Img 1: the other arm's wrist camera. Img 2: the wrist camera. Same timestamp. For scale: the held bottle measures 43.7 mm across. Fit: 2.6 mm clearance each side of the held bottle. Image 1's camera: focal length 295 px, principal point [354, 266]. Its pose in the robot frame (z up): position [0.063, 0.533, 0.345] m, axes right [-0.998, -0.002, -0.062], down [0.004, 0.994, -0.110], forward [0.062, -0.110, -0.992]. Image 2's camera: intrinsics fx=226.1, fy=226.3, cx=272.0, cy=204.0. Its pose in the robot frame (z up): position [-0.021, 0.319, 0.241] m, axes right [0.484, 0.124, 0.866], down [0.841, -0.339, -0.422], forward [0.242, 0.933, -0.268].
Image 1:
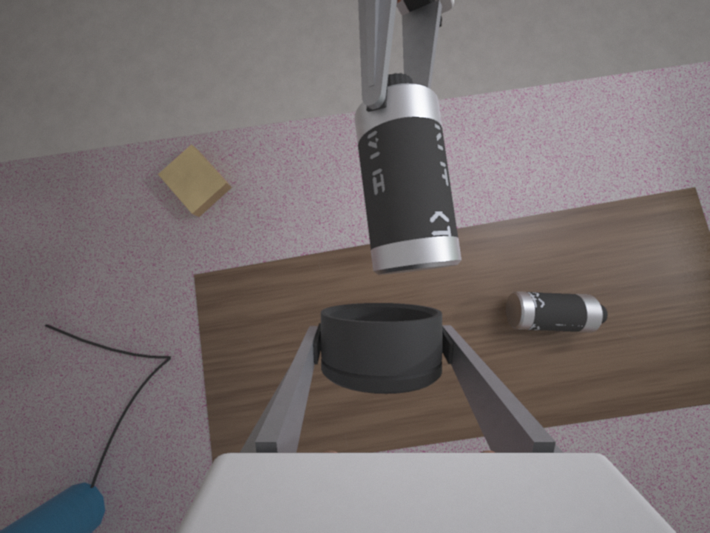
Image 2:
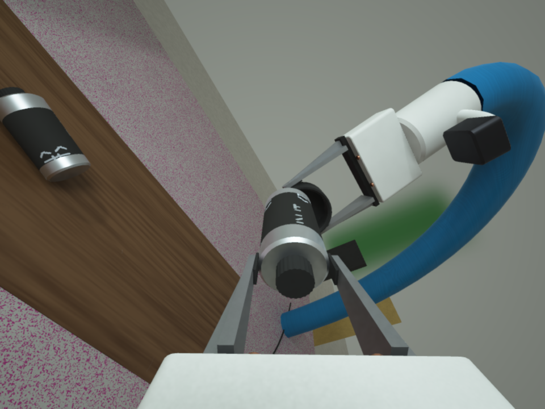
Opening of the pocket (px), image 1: [380, 310]
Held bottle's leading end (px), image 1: [416, 270]
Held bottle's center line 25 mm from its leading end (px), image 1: [410, 221]
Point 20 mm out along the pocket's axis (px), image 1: [380, 268]
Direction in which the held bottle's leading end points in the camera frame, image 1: [0.12, 0.99, -0.06]
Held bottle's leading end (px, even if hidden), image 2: [287, 208]
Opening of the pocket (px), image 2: [304, 213]
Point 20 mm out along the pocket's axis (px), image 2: [307, 220]
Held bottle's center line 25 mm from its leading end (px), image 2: [289, 221]
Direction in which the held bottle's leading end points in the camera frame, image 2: [0.02, -0.41, 0.91]
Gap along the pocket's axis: 18.9 mm
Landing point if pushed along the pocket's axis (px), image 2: [287, 203]
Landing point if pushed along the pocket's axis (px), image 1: [416, 307]

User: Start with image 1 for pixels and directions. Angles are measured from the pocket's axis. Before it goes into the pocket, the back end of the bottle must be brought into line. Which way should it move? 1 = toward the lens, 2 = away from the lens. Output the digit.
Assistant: 1

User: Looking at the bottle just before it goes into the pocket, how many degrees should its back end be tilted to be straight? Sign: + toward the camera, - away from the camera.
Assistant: +3°

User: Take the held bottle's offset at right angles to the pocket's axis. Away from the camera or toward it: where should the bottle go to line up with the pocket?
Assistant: Toward it

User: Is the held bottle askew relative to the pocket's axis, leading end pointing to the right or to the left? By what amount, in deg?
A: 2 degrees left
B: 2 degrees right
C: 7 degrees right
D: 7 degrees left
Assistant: C

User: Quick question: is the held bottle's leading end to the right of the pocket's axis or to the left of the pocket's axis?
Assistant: Right

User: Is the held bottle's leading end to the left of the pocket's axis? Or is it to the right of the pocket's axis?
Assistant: Right

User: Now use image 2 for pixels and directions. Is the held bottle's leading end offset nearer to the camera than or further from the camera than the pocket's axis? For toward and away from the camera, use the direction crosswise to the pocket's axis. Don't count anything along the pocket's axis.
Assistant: Nearer

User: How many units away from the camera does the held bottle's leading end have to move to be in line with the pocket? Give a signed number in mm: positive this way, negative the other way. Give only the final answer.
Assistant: 15.8
